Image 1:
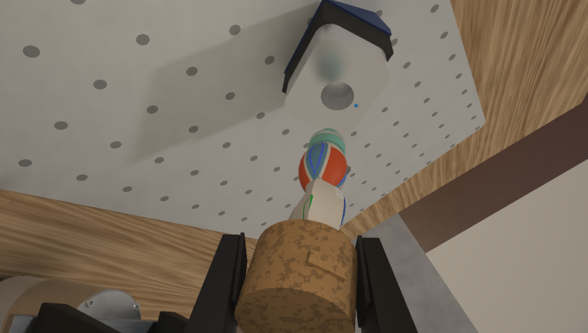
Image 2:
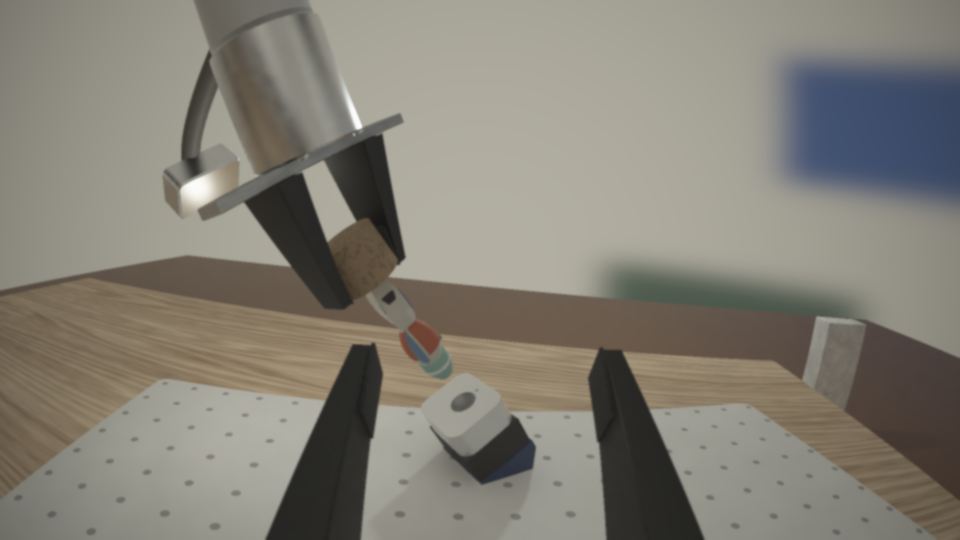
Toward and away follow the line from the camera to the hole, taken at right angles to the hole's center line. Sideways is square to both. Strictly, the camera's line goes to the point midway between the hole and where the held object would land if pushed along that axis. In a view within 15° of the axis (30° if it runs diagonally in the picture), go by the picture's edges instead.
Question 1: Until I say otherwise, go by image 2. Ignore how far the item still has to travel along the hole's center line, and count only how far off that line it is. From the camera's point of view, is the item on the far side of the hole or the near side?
The near side

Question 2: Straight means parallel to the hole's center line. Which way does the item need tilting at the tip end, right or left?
Left

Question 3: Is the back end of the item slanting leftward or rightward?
It slants leftward.

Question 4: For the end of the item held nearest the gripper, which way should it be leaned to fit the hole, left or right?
right
